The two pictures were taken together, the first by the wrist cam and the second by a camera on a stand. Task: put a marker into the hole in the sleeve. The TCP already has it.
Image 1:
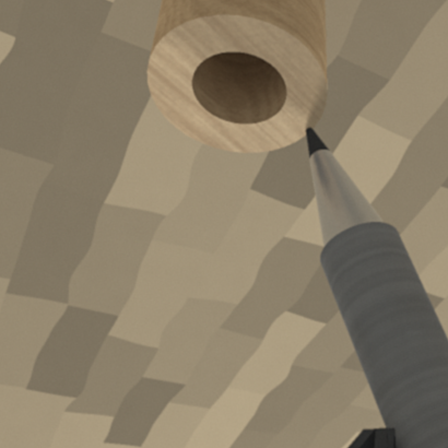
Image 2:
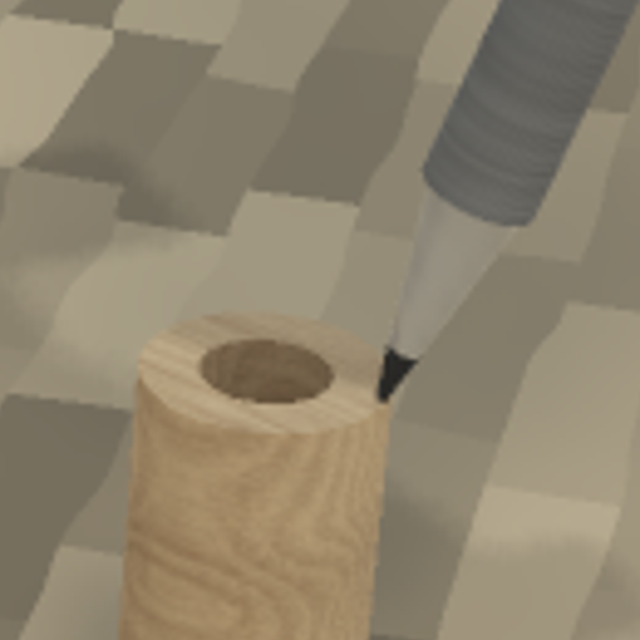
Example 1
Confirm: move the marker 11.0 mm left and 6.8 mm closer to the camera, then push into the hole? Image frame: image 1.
Not yet. Tilt the marker's back end 17° left and 3° closer to the camera, pivoting on its leading end. Then make that move, and guide it straight in.
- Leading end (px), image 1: (309, 130)
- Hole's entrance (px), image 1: (240, 89)
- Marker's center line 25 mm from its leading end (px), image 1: (358, 244)
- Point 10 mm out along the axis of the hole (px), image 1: (236, 131)
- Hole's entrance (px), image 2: (266, 371)
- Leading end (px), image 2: (380, 399)
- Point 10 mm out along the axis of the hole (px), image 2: (273, 286)
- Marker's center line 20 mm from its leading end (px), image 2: (456, 239)
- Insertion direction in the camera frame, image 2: [-0.09, 0.90, 0.42]
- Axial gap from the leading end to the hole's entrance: 0.3 mm
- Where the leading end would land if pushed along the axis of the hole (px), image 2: (380, 402)
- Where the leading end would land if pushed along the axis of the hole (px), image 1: (309, 128)
